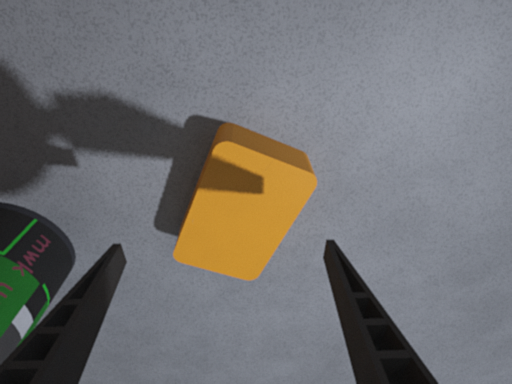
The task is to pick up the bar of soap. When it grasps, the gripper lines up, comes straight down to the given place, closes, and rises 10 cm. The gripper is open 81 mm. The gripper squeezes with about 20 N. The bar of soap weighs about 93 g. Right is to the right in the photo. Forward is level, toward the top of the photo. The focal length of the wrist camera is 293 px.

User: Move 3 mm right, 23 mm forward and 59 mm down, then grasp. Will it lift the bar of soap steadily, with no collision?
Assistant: No.

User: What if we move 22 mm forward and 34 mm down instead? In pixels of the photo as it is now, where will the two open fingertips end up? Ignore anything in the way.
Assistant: (137, 163) and (314, 161)

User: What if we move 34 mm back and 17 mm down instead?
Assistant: (151, 277) and (308, 274)

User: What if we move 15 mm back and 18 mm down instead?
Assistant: (144, 249) and (312, 245)

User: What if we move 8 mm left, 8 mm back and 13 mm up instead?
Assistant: (94, 294) and (307, 289)

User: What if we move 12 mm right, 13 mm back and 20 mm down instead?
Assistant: (170, 241) and (337, 238)

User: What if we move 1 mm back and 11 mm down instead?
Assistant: (133, 236) and (318, 232)

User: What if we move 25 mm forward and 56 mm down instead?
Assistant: (149, 138) and (306, 136)
